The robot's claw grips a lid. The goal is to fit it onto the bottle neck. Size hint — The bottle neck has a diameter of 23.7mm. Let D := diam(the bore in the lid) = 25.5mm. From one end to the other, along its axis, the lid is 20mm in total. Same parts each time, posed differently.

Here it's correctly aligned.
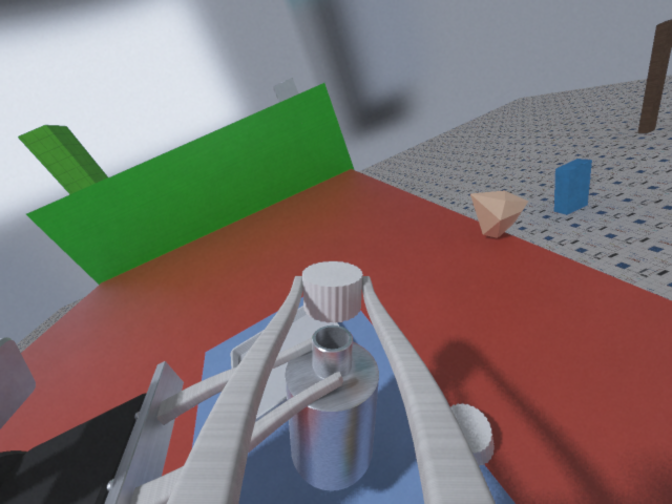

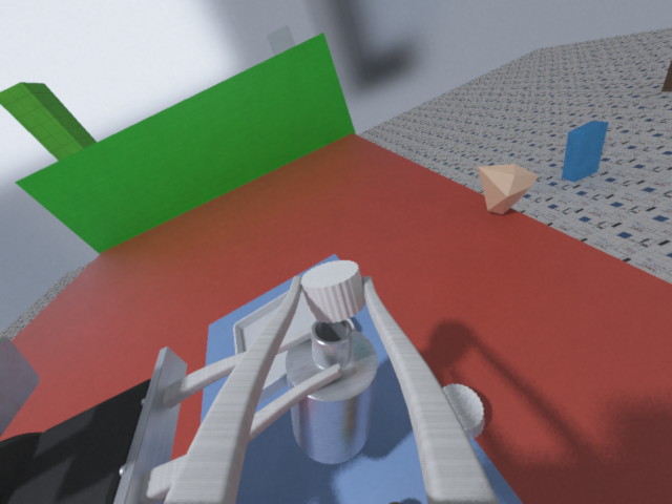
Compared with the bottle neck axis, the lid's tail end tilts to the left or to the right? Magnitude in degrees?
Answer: Left, 14.4 degrees
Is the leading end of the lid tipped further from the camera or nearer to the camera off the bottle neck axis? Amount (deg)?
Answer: Nearer, 8.3 degrees
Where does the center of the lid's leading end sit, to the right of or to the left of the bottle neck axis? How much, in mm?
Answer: Right, 3.5 mm

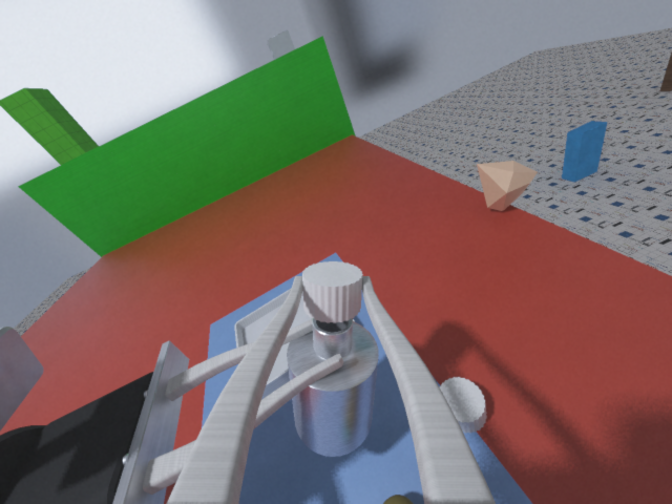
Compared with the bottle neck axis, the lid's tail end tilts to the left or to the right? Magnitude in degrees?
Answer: Right, 0.5 degrees
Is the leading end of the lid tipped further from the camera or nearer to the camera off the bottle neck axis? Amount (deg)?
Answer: Nearer, 6.9 degrees
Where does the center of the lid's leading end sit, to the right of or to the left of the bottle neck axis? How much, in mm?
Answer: 0.0 mm

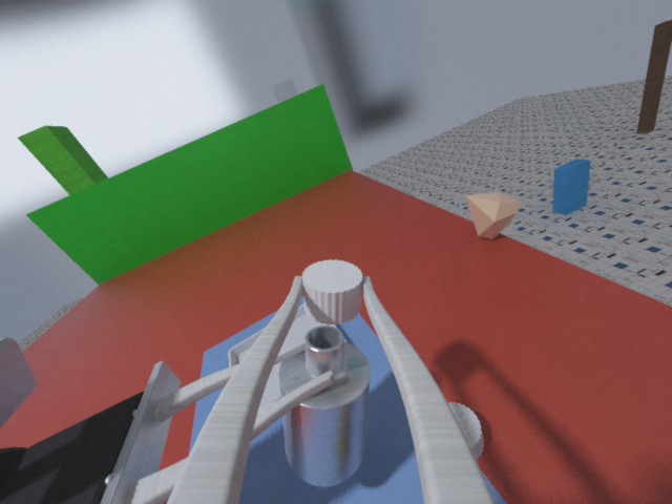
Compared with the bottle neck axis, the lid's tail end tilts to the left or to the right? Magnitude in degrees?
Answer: Left, 0.1 degrees
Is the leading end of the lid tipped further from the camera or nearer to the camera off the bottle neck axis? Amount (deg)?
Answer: Further, 7.6 degrees
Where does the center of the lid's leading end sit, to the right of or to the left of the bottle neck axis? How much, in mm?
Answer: Right, 4.5 mm

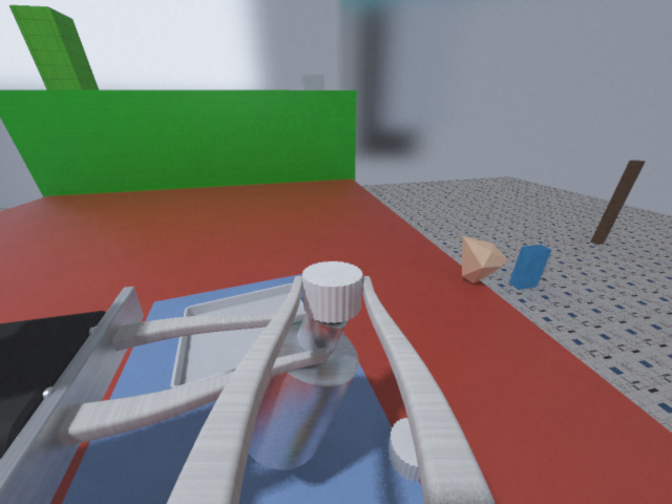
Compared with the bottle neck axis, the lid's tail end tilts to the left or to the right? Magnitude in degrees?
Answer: Left, 19.7 degrees
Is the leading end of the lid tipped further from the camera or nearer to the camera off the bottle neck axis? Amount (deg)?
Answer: Further, 5.9 degrees
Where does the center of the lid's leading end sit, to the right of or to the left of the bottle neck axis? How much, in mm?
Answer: Right, 0.5 mm

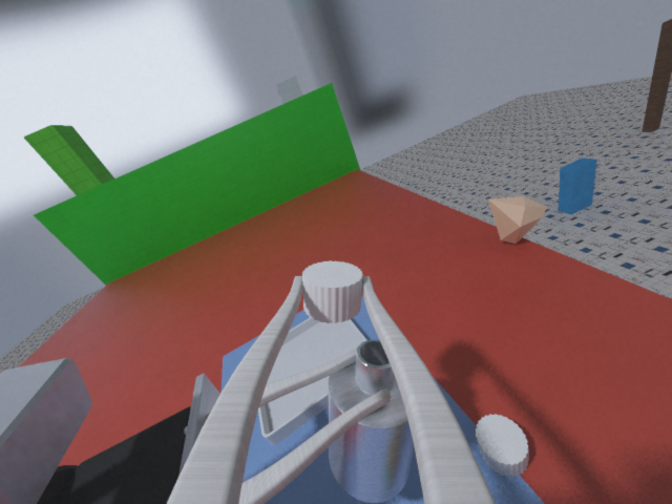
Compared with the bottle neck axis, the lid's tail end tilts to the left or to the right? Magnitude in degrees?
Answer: Right, 0.1 degrees
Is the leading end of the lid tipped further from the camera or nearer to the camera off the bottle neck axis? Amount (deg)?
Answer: Further, 0.8 degrees
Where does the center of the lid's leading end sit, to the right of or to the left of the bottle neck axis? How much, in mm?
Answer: Left, 26.0 mm

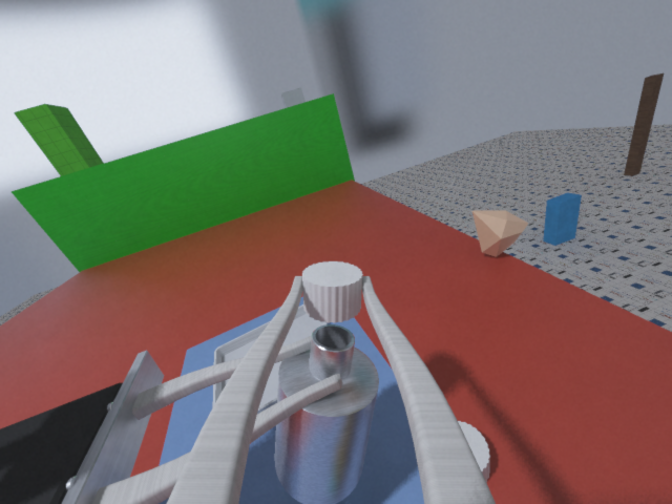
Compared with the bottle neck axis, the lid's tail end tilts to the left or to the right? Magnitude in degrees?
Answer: Left, 5.4 degrees
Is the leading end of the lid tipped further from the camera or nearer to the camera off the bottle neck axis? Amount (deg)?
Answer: Further, 2.8 degrees
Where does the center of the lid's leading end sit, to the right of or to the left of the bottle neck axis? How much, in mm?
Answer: Left, 2.5 mm
